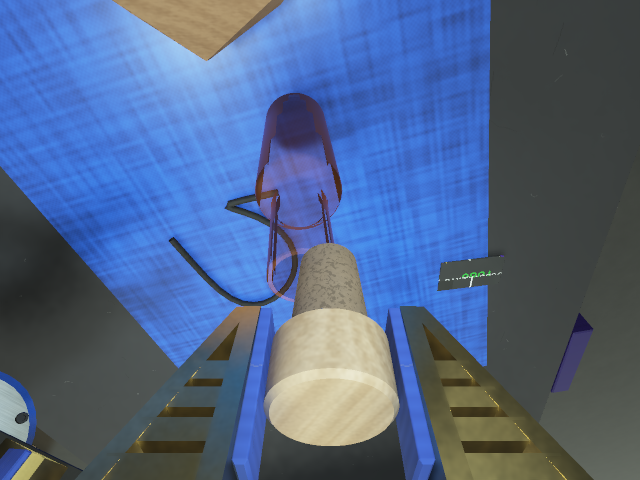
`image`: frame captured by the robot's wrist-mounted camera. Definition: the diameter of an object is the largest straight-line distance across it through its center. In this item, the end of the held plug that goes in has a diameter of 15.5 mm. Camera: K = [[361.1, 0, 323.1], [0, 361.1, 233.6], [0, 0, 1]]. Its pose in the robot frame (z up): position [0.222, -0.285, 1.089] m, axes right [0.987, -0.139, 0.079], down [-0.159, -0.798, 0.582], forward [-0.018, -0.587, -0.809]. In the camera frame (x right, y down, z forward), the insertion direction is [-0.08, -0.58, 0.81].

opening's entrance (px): (303, 278)
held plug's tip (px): (328, 265)
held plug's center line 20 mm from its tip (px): (329, 330)
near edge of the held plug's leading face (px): (327, 243)
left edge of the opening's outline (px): (272, 280)
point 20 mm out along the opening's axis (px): (306, 339)
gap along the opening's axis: 5 mm
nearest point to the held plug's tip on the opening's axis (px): (303, 290)

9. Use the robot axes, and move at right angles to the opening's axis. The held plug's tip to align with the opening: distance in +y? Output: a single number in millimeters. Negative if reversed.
-7

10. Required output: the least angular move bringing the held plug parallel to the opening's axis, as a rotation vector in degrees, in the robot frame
[2, 4, 0]

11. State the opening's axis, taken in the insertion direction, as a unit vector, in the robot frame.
[0.00, 0.00, -1.00]

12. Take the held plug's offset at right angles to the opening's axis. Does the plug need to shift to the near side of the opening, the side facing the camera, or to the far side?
far

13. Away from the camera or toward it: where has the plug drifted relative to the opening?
Toward it

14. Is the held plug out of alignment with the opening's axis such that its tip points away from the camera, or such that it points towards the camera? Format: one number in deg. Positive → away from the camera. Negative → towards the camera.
1.4
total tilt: 4.7°
